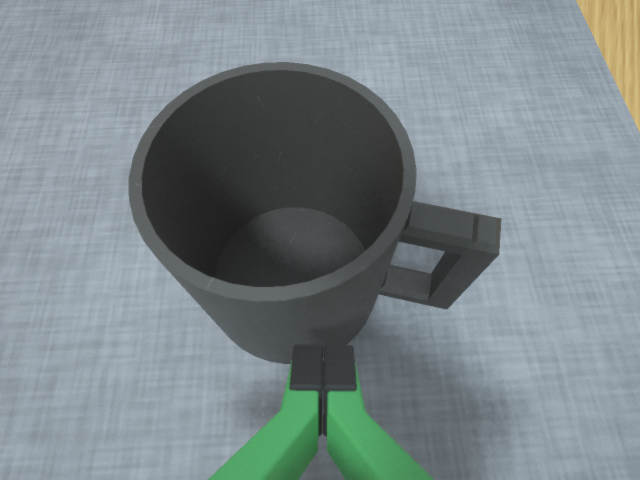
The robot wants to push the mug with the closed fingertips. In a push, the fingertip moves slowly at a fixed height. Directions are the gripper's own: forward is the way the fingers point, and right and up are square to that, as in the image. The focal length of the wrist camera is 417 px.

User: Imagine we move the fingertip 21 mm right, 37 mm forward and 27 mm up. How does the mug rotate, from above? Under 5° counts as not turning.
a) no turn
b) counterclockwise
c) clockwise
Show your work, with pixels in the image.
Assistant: The push goes from (323, 368) to (388, 222).
In the image, it goes mostly up.
The center of mass is at (302, 246). Projected to the push's height, it's at (299, 211).
The push's line passes right of the center of mass.
Pushing up, right of the center of mass, turns it counterclockwise.
Answer: b

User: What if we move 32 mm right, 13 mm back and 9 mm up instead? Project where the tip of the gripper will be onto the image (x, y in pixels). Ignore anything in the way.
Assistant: (460, 385)

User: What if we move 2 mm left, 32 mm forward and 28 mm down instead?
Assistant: (317, 359)

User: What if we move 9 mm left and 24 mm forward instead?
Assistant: (296, 314)
